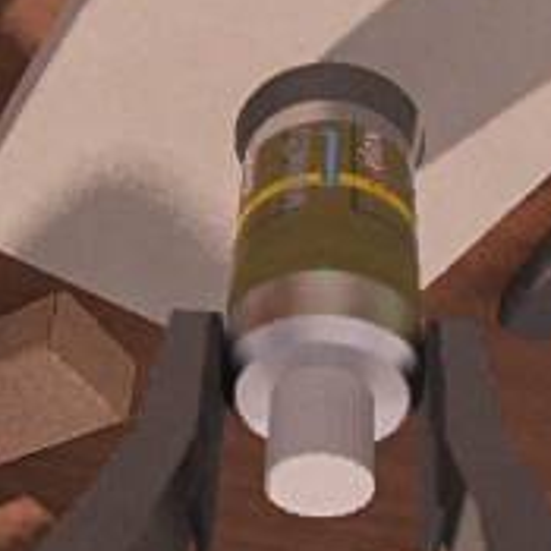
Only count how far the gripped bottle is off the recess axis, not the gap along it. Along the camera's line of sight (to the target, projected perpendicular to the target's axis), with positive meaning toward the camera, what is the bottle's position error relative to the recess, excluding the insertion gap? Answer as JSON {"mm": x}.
{"mm": -1.4}
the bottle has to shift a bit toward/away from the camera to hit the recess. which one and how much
toward, 1.4 mm
